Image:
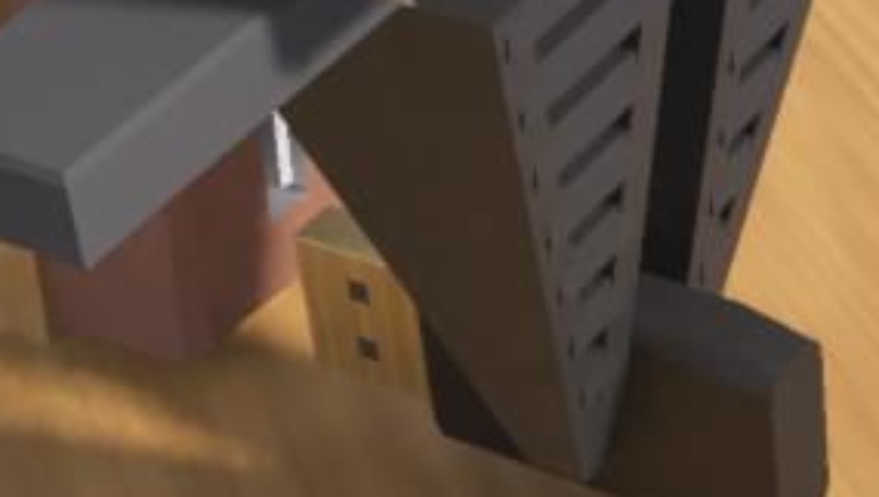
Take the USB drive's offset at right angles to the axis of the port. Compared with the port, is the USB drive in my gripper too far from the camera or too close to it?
It's too close to the camera.
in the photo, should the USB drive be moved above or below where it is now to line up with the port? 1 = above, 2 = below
1
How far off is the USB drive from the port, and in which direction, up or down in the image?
10 mm down
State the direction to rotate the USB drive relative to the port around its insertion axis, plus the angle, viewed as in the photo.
clockwise, 5°
